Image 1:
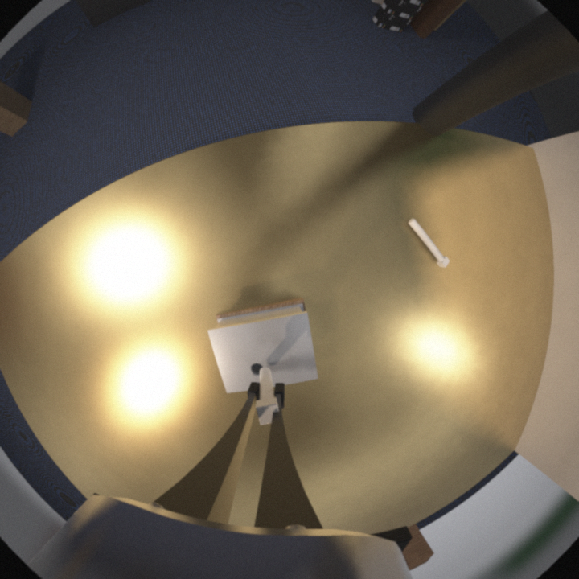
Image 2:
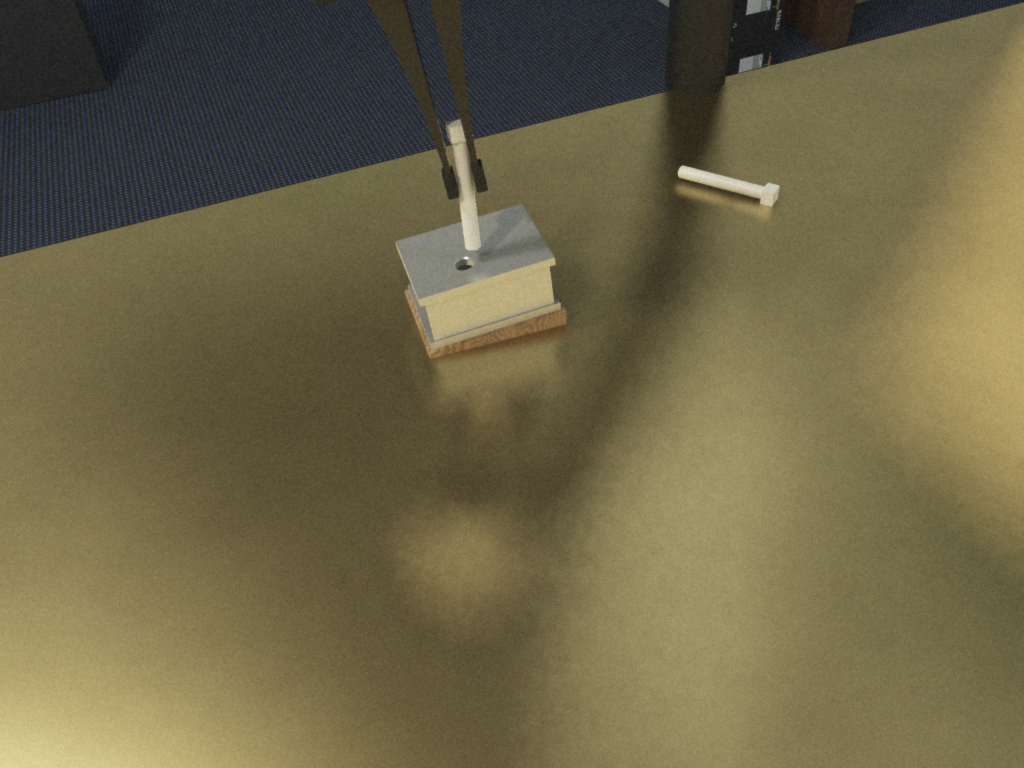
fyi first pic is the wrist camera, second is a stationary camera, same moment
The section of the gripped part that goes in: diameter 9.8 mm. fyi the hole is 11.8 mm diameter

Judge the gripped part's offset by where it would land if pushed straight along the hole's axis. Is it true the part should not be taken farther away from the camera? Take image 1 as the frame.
No
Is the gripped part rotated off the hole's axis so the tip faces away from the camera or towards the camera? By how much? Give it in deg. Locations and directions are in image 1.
11° away
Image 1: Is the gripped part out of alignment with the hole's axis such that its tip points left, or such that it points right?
Left
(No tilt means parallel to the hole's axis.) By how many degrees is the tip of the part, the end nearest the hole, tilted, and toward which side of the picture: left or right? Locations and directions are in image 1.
2° to the left
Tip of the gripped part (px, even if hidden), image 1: [265, 371]
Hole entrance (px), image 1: [257, 369]
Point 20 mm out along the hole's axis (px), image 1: [255, 380]
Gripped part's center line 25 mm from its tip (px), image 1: [265, 381]
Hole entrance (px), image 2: [463, 263]
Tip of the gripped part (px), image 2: [473, 248]
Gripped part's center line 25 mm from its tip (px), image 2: [468, 211]
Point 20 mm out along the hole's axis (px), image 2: [458, 238]
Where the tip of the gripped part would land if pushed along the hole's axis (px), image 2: [475, 259]
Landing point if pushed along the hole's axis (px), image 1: [265, 367]
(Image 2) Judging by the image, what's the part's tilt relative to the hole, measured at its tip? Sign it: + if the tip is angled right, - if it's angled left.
-4°
